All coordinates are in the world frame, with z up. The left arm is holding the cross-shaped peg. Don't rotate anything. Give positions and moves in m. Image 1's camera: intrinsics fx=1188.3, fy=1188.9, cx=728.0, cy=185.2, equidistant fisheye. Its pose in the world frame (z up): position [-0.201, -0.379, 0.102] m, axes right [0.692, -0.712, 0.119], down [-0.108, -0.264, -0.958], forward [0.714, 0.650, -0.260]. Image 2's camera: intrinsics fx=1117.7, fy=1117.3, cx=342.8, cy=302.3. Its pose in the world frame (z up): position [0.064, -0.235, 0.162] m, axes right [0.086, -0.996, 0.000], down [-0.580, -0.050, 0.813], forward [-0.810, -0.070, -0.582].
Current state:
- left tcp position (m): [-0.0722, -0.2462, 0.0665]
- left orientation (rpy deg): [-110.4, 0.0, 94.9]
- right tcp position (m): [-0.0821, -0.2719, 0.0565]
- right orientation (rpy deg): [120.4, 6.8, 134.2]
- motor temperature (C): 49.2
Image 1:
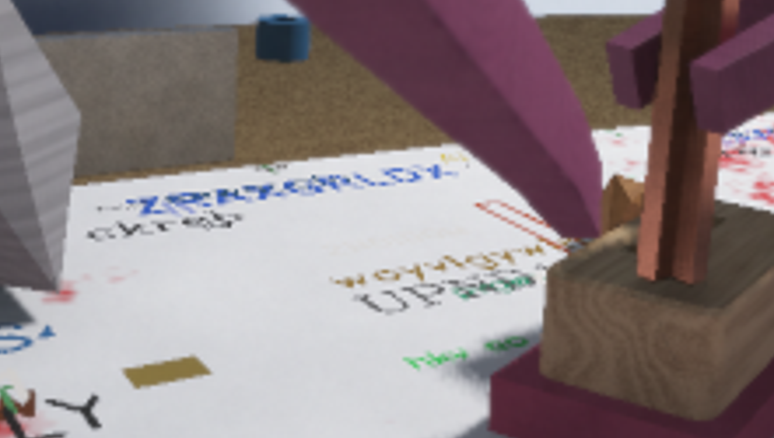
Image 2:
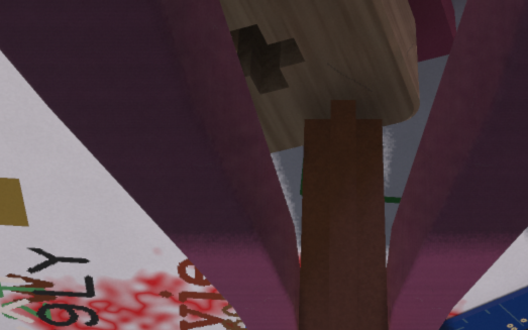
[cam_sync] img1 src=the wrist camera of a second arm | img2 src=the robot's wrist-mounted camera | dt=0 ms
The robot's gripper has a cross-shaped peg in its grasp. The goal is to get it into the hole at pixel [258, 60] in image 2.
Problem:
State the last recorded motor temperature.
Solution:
49.2 C

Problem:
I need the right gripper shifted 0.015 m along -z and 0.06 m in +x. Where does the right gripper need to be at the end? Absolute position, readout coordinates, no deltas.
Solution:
[-0.0221, -0.2719, 0.0415]

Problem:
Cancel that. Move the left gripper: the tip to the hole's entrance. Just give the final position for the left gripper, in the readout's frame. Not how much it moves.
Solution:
[-0.0619, -0.2322, 0.0642]
